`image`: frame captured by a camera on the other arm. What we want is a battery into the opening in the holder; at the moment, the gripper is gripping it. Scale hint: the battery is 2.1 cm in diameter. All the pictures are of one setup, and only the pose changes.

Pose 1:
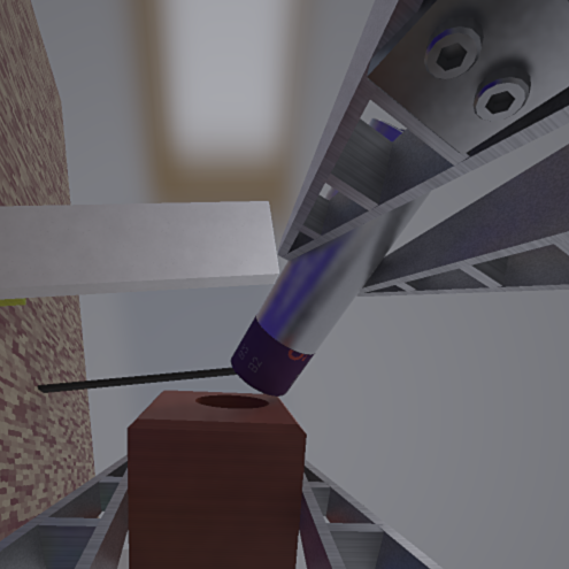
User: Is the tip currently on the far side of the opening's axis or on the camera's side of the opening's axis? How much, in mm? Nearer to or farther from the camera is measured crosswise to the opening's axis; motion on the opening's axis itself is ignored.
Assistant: 13 mm to the far side
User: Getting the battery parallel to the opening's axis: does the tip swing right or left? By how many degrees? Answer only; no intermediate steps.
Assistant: 26° right
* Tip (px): (259, 374)
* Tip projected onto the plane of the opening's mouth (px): (258, 395)

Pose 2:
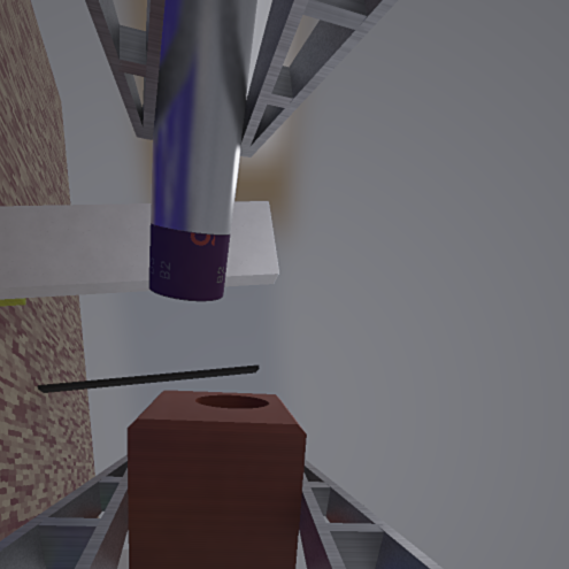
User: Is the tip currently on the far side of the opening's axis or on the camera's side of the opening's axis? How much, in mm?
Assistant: 4 mm to the far side
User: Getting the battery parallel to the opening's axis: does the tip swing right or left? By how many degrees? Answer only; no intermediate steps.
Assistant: 4° right
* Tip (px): (186, 292)
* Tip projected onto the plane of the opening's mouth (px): (184, 397)

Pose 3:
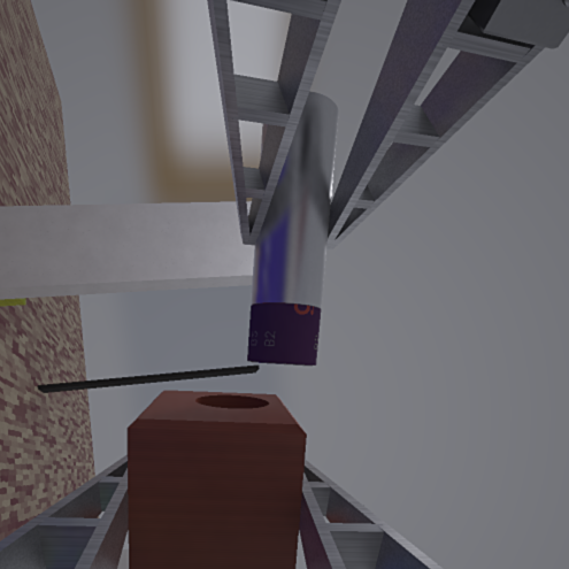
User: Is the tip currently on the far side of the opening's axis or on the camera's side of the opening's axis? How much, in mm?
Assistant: 8 mm to the far side
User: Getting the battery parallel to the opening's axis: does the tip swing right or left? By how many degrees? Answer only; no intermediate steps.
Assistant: 1° right
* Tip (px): (281, 364)
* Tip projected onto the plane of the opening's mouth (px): (278, 399)

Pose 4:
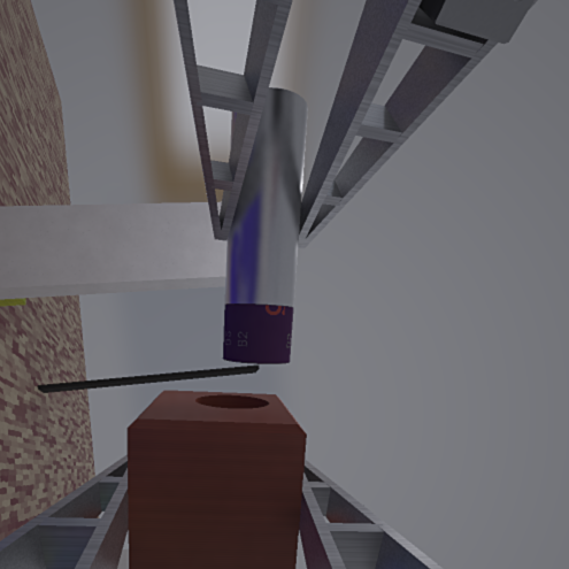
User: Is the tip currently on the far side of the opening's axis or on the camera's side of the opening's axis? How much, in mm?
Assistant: 11 mm to the far side
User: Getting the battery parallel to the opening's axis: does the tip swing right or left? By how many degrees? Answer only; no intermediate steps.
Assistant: 0°
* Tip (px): (256, 361)
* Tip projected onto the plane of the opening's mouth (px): (254, 396)

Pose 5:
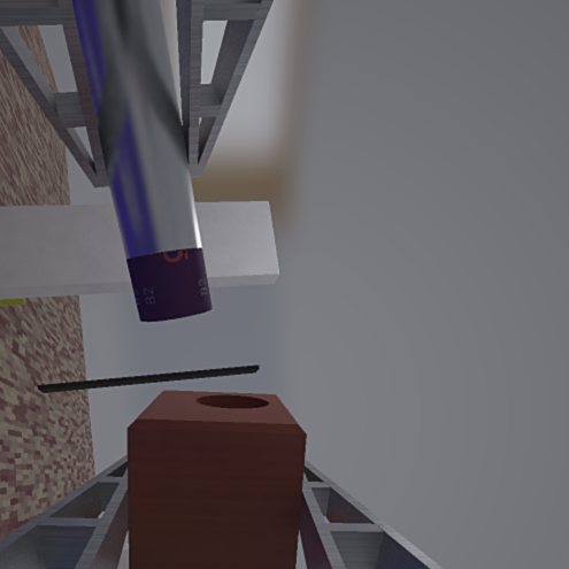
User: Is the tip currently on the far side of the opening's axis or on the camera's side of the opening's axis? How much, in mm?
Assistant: 5 mm to the far side
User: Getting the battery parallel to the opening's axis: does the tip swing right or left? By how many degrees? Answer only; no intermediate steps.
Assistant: 12° left
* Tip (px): (176, 315)
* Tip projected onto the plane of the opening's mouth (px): (175, 396)

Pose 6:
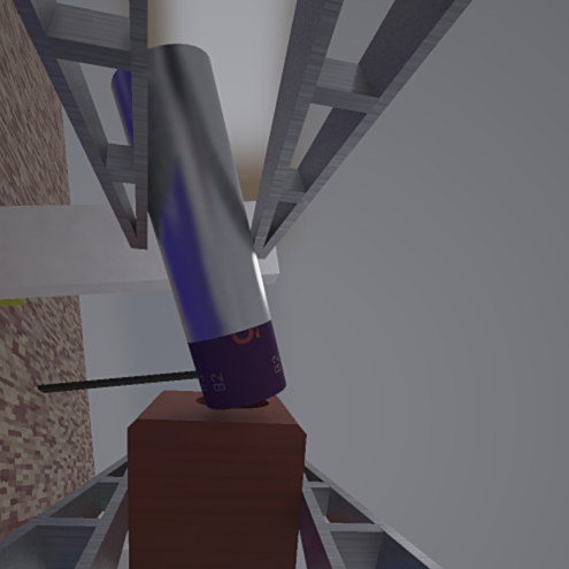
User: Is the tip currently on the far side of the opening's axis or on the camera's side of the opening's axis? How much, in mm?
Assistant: 15 mm to the camera's side
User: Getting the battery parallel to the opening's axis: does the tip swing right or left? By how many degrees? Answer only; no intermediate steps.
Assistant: 17° left
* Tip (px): (246, 395)
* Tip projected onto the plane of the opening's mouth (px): (245, 412)

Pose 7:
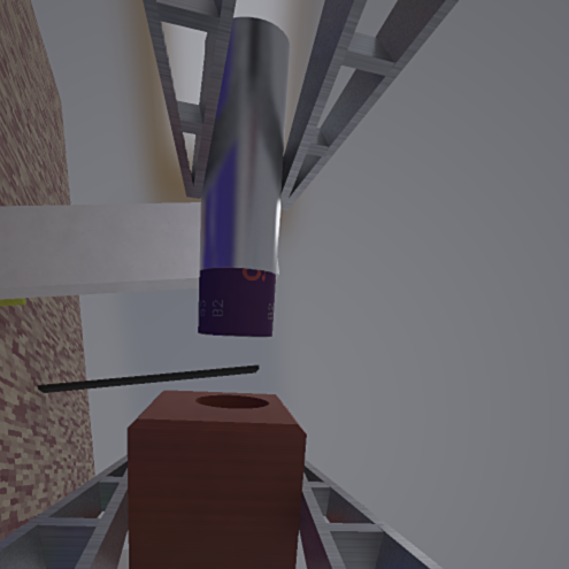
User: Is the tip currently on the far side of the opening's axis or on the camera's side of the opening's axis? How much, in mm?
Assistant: 0 mm
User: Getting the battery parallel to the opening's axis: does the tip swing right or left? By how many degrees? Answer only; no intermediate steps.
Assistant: 0°
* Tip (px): (235, 335)
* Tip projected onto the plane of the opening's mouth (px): (232, 401)
